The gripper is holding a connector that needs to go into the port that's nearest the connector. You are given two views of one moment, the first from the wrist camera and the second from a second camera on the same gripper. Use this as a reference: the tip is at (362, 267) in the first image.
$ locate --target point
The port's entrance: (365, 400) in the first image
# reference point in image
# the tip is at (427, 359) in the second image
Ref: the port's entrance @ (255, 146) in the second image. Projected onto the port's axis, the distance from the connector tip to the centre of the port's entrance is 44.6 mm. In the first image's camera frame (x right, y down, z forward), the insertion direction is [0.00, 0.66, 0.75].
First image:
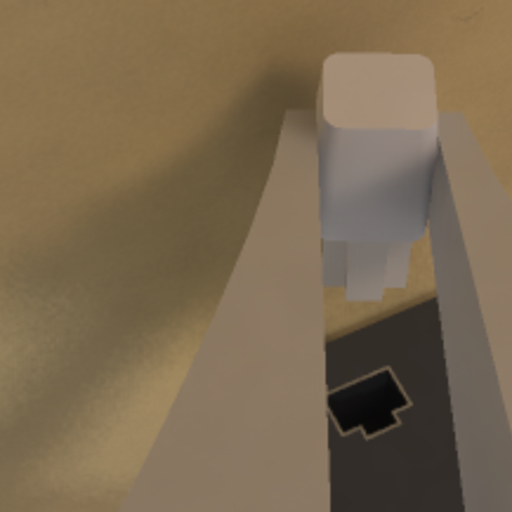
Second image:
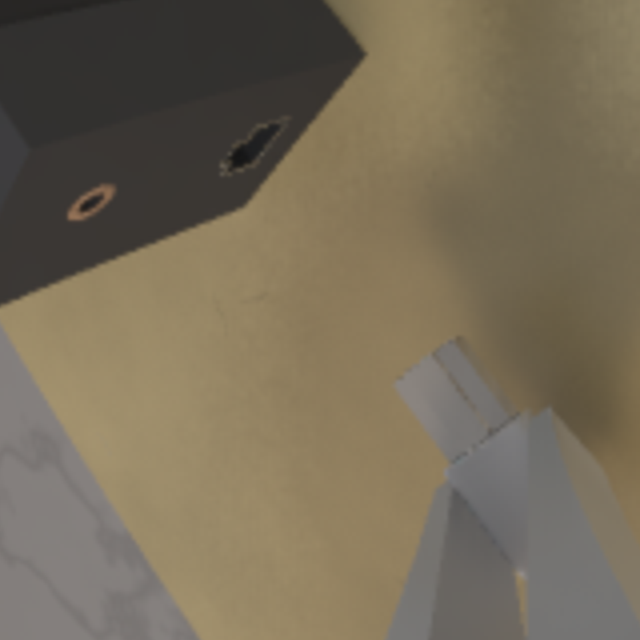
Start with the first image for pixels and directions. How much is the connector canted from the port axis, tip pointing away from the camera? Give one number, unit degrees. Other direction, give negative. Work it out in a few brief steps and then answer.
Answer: If it were straight, the connector would be seen about 34° from end-on
It's seen about 34° from end-on
Its rear end leans 34 - 34 = 0°
Answer: 0
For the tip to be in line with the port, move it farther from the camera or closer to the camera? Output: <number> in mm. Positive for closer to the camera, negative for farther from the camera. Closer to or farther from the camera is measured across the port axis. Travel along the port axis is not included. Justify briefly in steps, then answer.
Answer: The first image: tip at (362, 267), port at (365, 400)
The second image: tip at (427, 359), port at (255, 146)
Let g be the gap along the axis, d the offset away from the first image's camera, and s the offset to the right in the first image
s ≈ -2.6 mm
In the first image it looks 17.8 mm out along the axis: 0.48 g + 0.88 d + 0.01 s = 17.8
In the second image it looks 41.0 mm out along the axis: 0.95 g + 0.31 d + 0.05 s = 41.0
Solving: g = 44.6 mm, d = -4.1 mm
Answer: -4.1
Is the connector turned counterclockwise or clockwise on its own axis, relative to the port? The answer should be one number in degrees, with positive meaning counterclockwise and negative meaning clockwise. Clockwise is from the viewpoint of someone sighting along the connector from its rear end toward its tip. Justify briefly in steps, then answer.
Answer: Across its tip, its midline runs from (320, 267) to (404, 268)
Matched to the port, that would run from (325, 283) to (399, 252)
So it's rolled about 27° clockwise
Answer: -27
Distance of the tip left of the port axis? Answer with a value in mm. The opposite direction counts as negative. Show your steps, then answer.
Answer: Tip at (362, 267), port at (365, 400)
Gap along the axis ≈ 44.6 mm
Pushed straight in, it lands at (348, 420)
Its miss has a component of 15.6 px left
Scale that way ≈ 6.1 px/mm
Offset = 15.6 / 6.1 = 2.6 mm
Answer: 2.6
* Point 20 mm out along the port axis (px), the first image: (373, 337)
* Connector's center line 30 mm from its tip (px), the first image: (375, 130)
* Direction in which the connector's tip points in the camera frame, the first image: [0.00, 0.66, 0.75]
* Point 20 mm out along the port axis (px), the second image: (326, 242)
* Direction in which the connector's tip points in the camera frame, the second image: [-0.59, -0.81, 0.03]
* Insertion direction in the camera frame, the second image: [-0.59, -0.81, 0.03]
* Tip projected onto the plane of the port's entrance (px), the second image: (259, 132)
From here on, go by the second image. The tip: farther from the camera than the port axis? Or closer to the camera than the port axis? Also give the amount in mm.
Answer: Closer, 4.3 mm
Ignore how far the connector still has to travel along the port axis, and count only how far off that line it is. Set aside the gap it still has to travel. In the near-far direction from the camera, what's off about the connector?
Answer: It's too near the camera.
